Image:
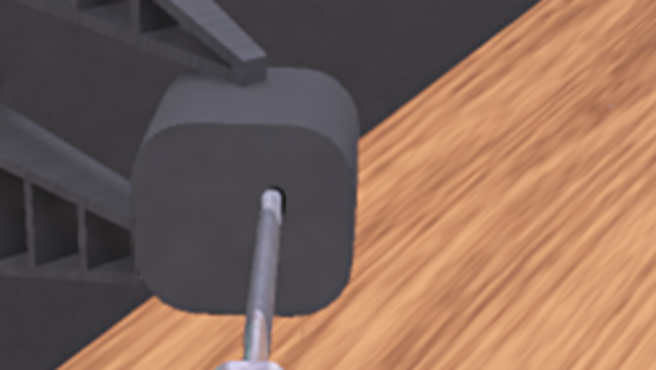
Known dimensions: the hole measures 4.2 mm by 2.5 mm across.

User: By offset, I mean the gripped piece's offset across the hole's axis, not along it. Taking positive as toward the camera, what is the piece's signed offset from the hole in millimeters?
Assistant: +2.8 mm
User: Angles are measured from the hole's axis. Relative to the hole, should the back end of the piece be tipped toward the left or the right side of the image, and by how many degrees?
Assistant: Toward the left side, 2 degrees
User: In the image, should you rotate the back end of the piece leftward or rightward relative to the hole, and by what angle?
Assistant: Leftward, 2°
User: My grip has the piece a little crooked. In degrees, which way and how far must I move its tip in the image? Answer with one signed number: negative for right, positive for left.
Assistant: -2°
